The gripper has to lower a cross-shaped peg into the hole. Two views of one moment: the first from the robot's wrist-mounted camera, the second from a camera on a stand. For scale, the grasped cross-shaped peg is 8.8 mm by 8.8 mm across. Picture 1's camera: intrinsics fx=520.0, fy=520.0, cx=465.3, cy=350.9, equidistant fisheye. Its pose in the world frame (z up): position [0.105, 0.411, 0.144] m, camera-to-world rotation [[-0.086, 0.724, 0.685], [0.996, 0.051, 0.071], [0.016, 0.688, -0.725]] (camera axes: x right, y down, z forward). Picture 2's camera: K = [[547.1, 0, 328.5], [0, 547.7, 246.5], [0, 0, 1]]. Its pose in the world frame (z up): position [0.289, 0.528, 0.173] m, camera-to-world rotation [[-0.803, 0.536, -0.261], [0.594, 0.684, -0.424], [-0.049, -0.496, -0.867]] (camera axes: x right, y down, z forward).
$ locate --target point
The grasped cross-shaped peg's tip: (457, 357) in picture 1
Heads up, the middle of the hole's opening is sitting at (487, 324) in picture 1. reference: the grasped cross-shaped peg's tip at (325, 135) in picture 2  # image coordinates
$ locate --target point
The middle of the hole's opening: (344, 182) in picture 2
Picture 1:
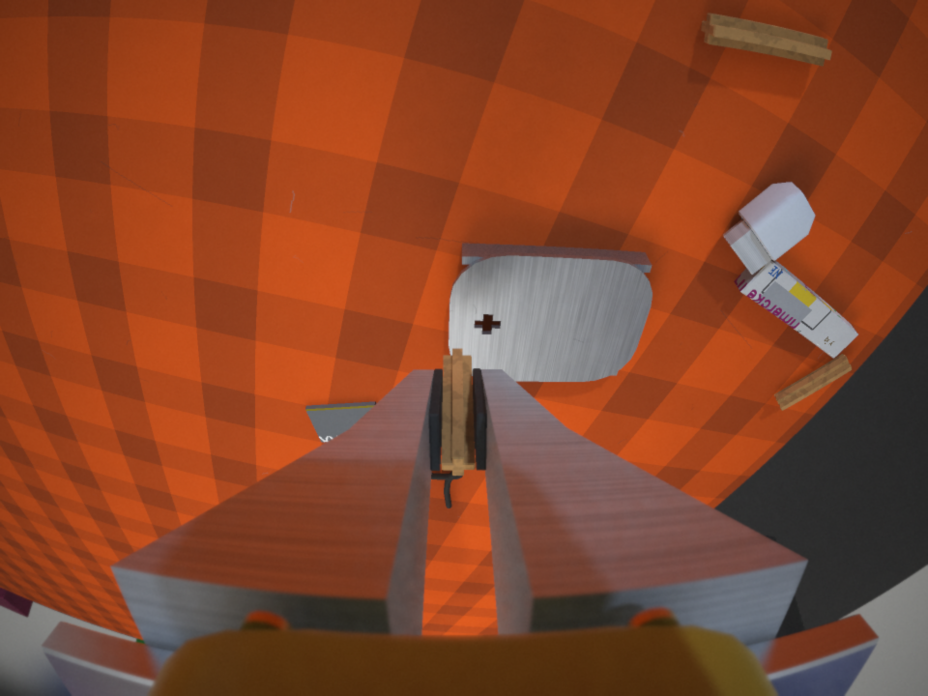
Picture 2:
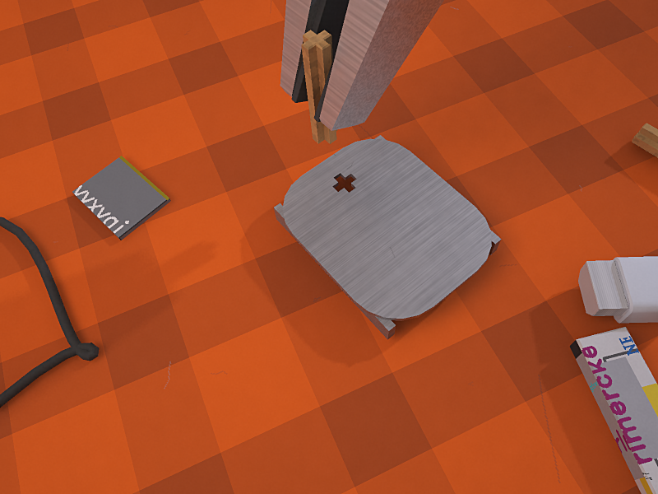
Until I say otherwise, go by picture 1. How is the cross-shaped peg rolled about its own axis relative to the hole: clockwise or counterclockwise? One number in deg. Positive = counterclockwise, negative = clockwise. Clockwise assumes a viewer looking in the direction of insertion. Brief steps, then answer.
Across its tip, its midline runs from (443, 357) to (471, 357)
Matched to the hole, that would run from (443, 357) to (471, 358)
So it's rolled about 2° counterclockwise
So: 2
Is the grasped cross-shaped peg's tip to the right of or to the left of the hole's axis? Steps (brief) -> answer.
Tip at (457, 357), hole at (487, 324)
Gap along the axis ≈ 16.8 mm
Pushed straight in, it lands at (457, 323)
Its miss has a component of 30.2 px left
Scale that way ≈ 2.94 px/mm
Offset = 30.2 / 2.94 = 10.3 mm
So: left
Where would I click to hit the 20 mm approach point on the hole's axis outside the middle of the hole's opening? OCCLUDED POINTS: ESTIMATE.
(490, 366)
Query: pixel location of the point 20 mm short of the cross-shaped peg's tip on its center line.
(457, 406)
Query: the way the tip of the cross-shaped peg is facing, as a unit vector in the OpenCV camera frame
[-0.02, -0.69, 0.72]
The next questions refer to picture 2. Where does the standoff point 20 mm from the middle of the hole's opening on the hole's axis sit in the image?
(343, 147)
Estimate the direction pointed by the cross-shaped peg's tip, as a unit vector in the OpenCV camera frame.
[0.06, 0.49, 0.87]
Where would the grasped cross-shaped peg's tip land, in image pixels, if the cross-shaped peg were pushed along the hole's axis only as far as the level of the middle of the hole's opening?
(327, 165)
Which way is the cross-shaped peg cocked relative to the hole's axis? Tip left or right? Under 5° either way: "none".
none
